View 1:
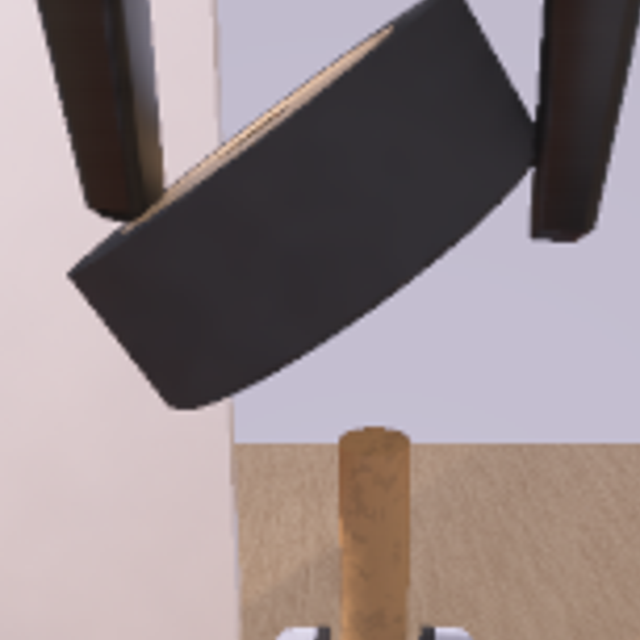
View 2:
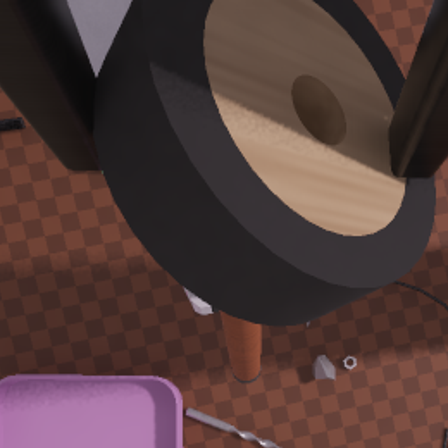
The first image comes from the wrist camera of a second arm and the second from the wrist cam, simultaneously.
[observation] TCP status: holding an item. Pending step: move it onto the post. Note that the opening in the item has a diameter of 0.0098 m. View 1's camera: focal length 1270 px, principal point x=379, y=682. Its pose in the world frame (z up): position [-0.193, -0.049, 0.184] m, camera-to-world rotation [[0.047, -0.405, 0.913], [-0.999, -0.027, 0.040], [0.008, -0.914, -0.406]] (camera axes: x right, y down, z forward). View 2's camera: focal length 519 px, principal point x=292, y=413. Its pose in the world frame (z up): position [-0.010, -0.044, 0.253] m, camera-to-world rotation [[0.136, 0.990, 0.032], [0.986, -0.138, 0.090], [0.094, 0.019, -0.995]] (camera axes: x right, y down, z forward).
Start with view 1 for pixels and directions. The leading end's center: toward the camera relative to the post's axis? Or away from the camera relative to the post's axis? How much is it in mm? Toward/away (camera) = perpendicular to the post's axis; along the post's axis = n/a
away, 2.8 mm

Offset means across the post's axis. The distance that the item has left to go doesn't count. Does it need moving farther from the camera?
No.

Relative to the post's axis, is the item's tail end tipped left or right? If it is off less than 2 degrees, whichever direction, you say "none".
left

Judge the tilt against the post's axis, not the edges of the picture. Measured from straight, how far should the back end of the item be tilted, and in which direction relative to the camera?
5°, toward the camera

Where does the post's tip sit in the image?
x=374, y=441

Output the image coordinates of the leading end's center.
x=349, y=275

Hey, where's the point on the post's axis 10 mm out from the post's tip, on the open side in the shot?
x=374, y=358

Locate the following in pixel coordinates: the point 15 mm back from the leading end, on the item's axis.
x=269, y=154

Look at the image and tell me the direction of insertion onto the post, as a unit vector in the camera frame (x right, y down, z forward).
[0.00, 0.83, 0.56]

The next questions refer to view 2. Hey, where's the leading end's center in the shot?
x=248, y=178

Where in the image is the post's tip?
x=233, y=224

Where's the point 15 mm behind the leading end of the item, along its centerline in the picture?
x=307, y=122

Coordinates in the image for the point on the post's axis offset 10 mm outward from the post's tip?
x=231, y=195

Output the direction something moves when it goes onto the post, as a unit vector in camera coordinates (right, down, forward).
[-0.07, 0.15, 0.99]

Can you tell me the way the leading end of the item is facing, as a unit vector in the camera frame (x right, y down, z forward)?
[-0.61, 0.17, 0.77]

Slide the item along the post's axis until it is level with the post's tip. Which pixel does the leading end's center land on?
x=249, y=235

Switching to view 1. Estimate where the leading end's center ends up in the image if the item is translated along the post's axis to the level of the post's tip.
x=351, y=432

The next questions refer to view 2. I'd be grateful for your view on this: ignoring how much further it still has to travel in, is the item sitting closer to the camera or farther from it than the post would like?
closer

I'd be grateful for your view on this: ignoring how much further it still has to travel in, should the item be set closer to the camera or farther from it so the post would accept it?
farther

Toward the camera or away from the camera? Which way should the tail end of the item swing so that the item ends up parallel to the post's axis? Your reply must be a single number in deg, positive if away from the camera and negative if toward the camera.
-1

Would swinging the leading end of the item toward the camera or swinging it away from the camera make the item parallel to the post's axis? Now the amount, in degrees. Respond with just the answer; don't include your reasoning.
away, 1 degree
